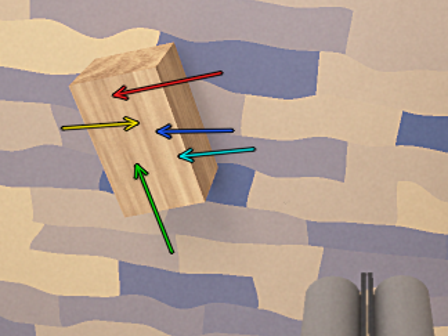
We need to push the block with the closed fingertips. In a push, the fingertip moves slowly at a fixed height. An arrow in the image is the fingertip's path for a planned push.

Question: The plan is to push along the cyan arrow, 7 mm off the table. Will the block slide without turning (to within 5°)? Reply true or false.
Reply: false
